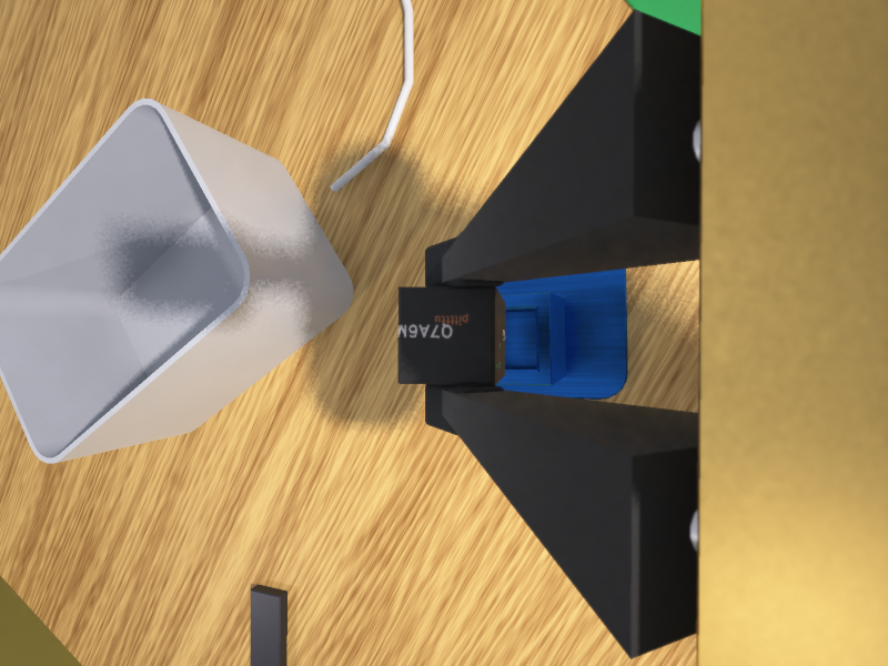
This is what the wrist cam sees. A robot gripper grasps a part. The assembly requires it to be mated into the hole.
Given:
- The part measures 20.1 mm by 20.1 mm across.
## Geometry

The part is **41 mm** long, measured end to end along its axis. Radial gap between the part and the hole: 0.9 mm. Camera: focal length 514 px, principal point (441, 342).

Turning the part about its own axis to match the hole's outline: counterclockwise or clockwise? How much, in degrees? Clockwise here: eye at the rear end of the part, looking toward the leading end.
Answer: 1 deg counterclockwise

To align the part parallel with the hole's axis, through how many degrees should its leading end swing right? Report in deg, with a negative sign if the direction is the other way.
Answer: 11

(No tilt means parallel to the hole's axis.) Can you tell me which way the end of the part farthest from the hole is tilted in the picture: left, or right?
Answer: Right

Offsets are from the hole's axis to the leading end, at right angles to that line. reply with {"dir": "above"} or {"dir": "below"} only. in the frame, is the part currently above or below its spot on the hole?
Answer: {"dir": "above"}

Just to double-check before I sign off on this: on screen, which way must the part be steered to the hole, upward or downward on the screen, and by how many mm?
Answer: Downward, 1 mm

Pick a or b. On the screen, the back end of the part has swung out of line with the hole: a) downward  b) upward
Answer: b

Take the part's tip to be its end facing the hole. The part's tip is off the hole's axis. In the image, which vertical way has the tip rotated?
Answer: Down

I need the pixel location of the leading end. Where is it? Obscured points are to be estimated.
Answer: (469, 339)

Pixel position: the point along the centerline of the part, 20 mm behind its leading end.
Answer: (459, 337)

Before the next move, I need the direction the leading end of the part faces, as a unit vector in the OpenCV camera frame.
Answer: [0.17, 0.01, 0.98]

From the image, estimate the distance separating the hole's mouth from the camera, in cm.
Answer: 18.9 cm

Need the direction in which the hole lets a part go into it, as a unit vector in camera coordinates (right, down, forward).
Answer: [0.35, -0.02, 0.94]

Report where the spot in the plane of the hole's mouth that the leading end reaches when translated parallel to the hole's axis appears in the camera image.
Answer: (506, 337)

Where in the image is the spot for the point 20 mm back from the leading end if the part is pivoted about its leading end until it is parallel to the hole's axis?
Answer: (444, 340)

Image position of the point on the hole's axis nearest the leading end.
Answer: (467, 341)
